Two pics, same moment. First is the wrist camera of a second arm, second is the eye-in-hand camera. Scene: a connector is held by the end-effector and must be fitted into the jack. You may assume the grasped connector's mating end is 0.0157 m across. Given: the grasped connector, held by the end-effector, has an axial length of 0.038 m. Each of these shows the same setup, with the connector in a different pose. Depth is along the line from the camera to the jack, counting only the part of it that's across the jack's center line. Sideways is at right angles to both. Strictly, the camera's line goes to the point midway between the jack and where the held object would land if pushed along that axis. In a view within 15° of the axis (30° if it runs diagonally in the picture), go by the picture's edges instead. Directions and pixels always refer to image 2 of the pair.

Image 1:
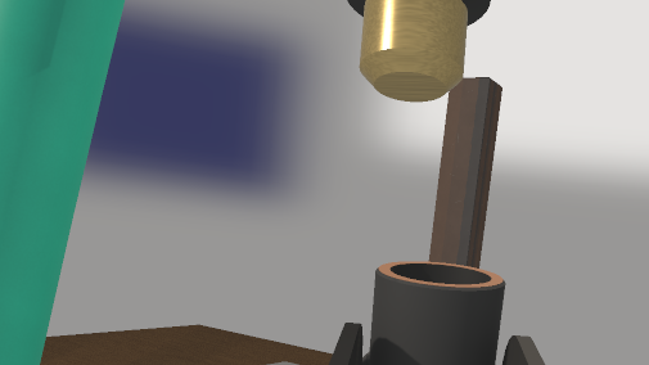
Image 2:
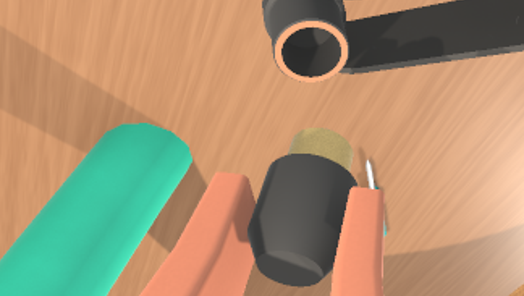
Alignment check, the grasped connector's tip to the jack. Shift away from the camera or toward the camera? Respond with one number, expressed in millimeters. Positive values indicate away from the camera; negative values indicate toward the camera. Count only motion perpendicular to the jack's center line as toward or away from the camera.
-7.3

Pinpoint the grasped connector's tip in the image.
(324, 143)

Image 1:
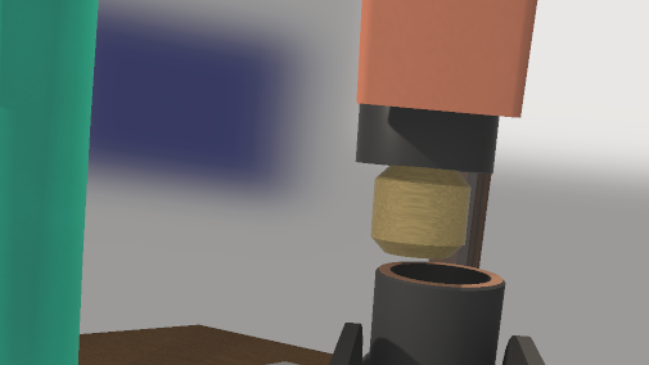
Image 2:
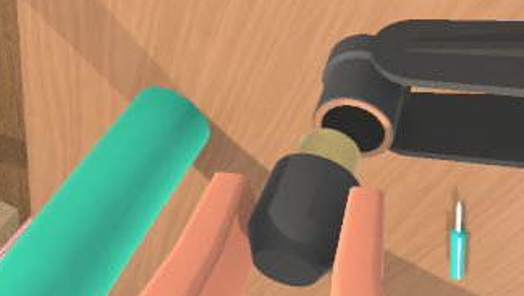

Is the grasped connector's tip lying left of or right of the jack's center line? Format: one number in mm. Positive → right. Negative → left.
-3.6

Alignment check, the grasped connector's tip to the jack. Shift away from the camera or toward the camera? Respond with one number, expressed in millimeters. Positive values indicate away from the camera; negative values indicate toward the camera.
-5.2

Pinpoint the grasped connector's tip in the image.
(333, 144)

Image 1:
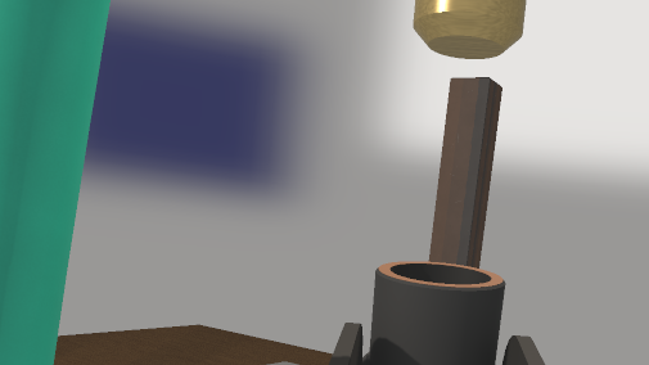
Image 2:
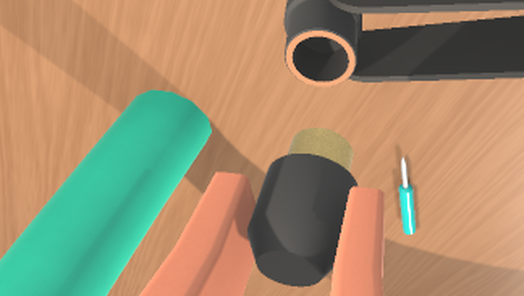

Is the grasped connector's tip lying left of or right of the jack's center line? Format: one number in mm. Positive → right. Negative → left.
2.5

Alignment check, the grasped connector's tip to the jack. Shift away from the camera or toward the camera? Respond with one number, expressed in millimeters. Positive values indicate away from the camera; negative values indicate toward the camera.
0.5

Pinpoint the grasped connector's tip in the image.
(324, 143)

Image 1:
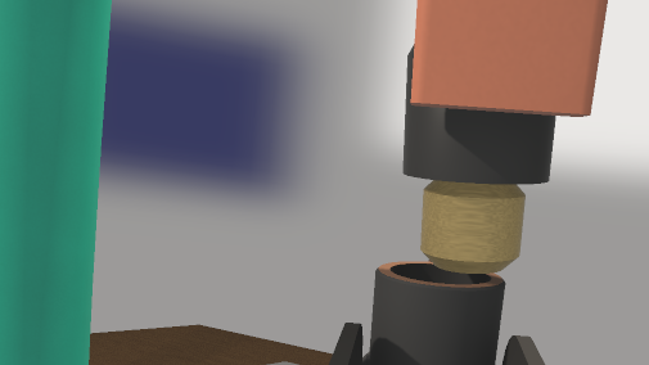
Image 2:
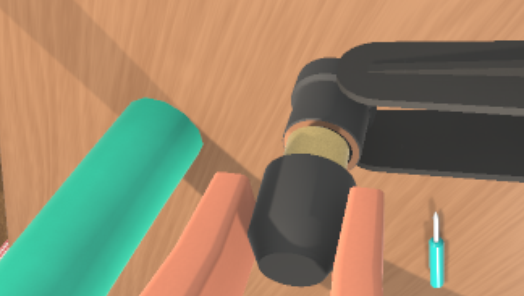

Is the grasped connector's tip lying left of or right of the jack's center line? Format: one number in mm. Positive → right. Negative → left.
-1.0

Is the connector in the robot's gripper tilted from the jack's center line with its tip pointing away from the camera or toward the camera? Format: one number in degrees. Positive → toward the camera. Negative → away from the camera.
2

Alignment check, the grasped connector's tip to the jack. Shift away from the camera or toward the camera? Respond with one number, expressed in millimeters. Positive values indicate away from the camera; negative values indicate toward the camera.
4.2

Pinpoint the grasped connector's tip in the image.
(319, 141)

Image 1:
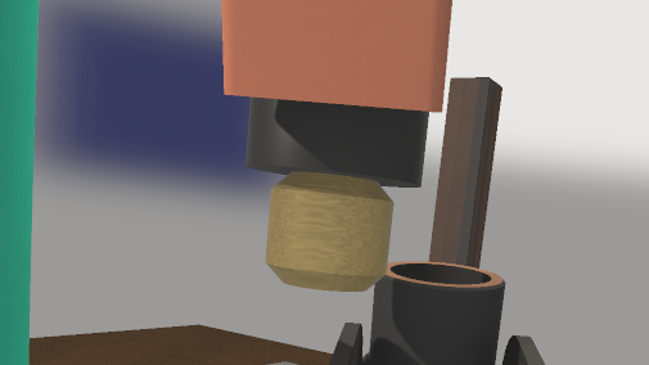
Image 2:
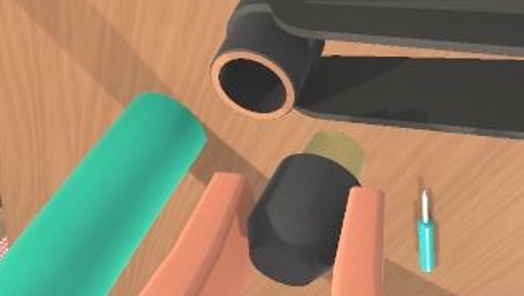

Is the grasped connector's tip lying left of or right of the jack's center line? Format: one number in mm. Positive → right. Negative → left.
24.7

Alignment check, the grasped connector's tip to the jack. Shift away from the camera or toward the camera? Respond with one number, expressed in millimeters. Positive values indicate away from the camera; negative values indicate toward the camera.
-7.2

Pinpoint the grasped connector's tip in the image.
(340, 147)
